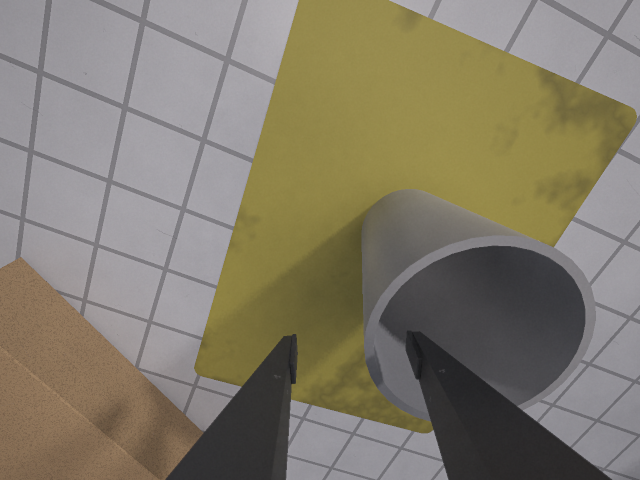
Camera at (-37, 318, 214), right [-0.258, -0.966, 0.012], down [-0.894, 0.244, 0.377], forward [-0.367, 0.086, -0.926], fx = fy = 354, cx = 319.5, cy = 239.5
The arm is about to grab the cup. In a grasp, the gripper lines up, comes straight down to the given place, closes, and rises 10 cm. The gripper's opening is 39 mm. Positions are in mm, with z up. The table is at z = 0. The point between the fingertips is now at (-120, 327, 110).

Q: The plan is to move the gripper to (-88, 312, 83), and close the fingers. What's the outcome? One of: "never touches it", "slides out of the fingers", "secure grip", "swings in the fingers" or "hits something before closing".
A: hits something before closing

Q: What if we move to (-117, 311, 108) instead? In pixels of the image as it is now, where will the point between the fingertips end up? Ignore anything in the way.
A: (391, 323)

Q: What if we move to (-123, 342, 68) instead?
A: (314, 297)

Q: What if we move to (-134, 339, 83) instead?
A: (327, 335)

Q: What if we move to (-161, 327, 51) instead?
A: (358, 332)
